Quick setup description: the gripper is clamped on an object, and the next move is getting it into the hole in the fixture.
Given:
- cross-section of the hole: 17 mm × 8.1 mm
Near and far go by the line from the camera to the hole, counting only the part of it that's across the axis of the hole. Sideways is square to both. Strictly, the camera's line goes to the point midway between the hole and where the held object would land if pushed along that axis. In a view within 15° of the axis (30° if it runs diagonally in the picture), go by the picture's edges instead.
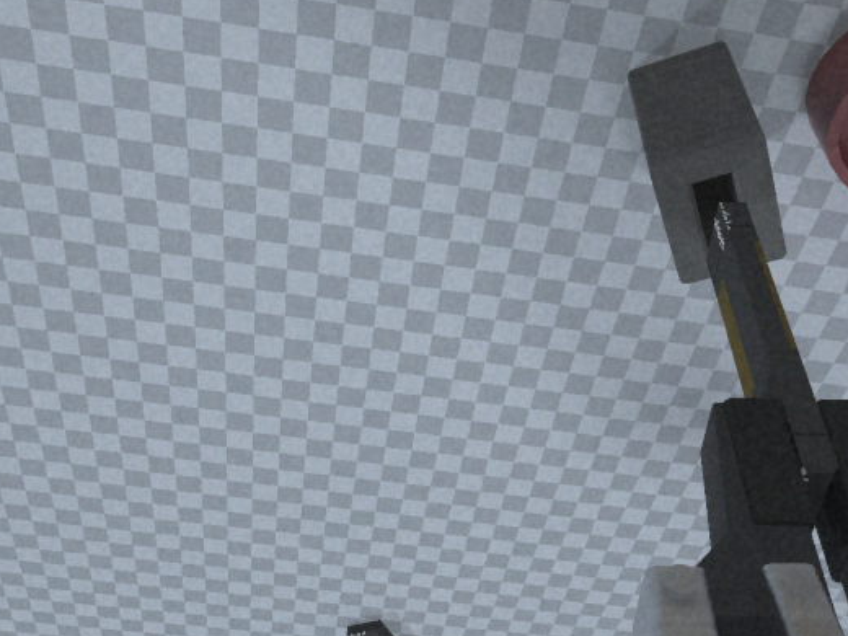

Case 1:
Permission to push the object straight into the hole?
No. Turn the object 21° anticlockwise, as seen from its rear end. Then slide it straight in.
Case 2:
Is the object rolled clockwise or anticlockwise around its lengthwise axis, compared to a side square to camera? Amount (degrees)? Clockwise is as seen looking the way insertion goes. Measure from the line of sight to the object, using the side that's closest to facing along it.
Clockwise, 24°
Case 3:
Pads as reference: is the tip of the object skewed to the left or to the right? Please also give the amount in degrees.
0°
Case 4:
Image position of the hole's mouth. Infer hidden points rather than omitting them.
[720, 214]
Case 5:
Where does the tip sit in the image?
[724, 229]
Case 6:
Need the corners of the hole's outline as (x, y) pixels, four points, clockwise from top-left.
[692, 186], [733, 174], [747, 240], [708, 251]
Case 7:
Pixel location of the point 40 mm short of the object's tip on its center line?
[768, 368]
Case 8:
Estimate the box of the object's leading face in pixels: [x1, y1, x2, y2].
[709, 203, 740, 255]
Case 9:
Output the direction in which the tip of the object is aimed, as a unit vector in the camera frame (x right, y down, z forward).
[0.01, -0.69, 0.73]
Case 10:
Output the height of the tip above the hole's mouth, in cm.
0.7 cm
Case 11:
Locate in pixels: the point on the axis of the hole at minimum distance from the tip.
[726, 233]
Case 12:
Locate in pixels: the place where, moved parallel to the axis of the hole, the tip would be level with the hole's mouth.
[718, 210]
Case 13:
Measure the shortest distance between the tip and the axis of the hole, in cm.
0.1 cm
